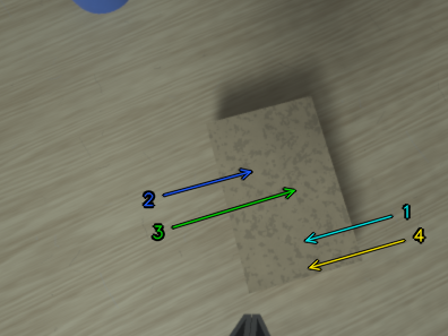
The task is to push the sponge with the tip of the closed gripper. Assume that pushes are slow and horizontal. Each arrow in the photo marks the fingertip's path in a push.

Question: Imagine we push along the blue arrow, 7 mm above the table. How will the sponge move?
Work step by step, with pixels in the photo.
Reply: The push goes from [163, 195] to [250, 171].
In the photo, it goes mostly right.
The center of mass is at [281, 192].
The push's line passes above the center of mass.
Pushing right, above the center of mass, turns it clockwise.
Answer: It slides, and turns clockwise by about 10° (seen from above).
